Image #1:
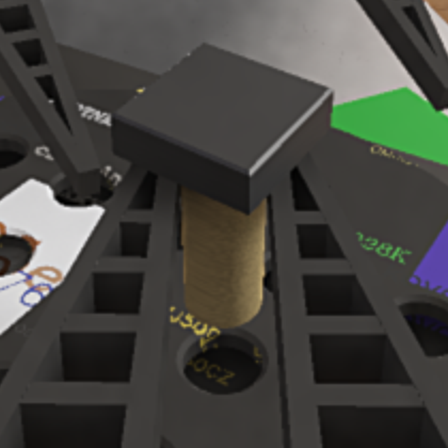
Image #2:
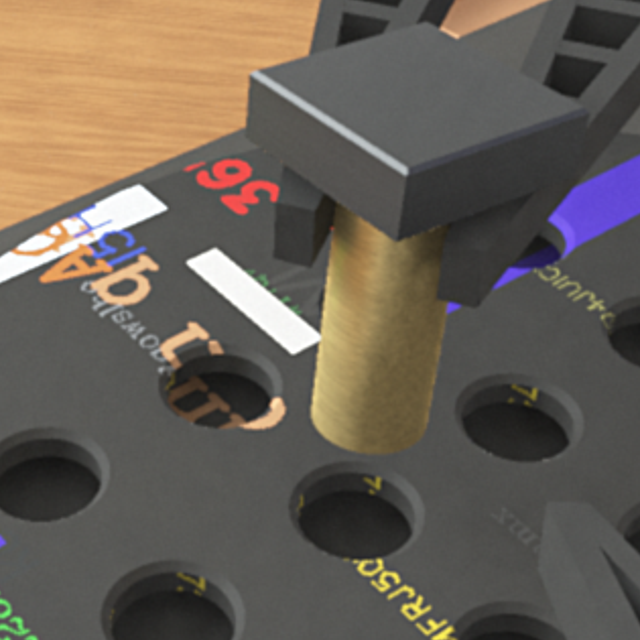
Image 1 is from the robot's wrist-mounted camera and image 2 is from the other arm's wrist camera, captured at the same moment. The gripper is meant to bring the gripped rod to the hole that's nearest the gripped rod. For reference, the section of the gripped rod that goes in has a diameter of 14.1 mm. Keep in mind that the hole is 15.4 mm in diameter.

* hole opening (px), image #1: (222, 358)
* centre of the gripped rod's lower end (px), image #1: (223, 297)
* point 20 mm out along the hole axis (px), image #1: (223, 277)
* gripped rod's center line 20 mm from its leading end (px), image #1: (223, 215)
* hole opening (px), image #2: (356, 509)
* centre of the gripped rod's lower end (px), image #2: (368, 417)
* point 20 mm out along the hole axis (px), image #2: (369, 398)
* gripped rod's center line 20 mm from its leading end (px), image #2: (389, 280)
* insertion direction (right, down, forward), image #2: [0.01, 0.72, 0.70]
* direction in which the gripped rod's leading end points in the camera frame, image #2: [-0.03, 0.78, 0.62]
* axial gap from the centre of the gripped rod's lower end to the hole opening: 16.0 mm
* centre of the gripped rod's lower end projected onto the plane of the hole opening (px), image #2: (358, 505)
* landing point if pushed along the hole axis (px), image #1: (222, 362)
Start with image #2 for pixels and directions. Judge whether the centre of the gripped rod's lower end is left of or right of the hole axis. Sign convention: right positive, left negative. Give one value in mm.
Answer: 0.2
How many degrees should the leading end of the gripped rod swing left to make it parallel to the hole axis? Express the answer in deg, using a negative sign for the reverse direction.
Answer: -1
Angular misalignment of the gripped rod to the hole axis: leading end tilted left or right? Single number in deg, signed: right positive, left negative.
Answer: -1
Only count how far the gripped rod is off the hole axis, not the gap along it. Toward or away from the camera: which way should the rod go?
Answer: Toward the camera
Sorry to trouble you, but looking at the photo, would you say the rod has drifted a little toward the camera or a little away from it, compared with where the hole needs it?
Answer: away
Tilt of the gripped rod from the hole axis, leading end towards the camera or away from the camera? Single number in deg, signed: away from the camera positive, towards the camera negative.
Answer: -6
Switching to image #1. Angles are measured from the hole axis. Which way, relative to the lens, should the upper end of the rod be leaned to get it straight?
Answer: Away from the lens
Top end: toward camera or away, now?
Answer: toward
